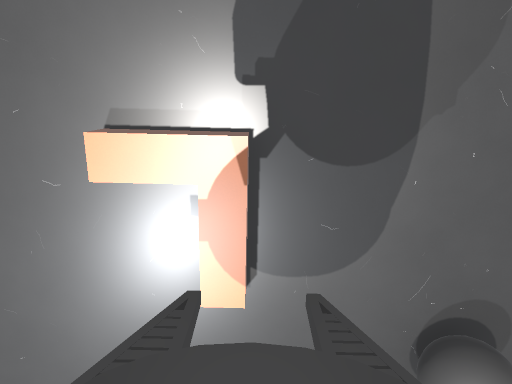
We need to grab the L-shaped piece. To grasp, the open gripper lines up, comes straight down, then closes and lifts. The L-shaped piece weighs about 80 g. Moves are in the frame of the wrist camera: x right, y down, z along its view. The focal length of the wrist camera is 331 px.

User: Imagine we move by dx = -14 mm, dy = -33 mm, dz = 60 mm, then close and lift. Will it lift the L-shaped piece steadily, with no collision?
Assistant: Yes.

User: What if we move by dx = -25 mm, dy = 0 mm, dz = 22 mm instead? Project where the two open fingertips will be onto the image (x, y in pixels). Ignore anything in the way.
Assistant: (151, 280) and (239, 282)

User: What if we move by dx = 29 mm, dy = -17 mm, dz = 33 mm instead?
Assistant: (276, 238) and (358, 240)

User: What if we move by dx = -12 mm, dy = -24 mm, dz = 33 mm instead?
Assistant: (187, 222) and (269, 224)
